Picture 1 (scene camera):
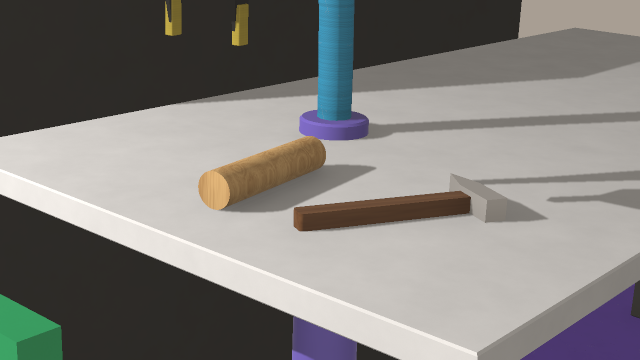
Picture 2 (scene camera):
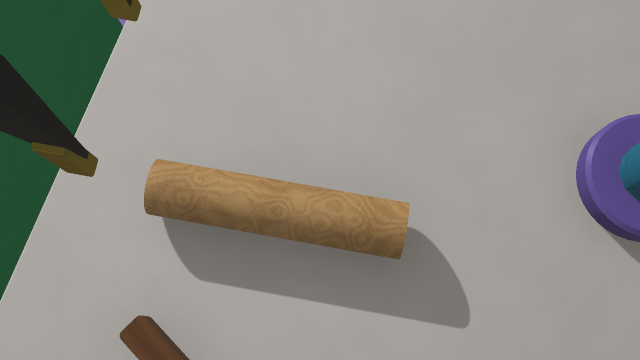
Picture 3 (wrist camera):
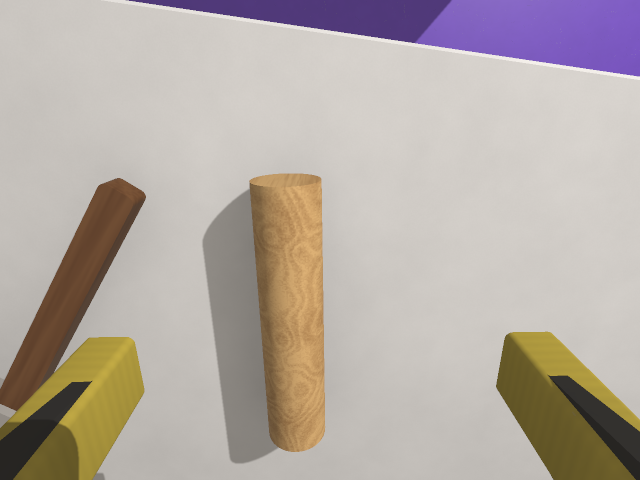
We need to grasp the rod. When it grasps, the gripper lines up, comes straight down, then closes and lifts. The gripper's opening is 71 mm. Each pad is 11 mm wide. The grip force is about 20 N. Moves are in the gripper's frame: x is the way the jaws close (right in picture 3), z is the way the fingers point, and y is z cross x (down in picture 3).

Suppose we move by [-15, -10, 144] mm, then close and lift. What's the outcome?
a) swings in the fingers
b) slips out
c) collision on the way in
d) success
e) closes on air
d
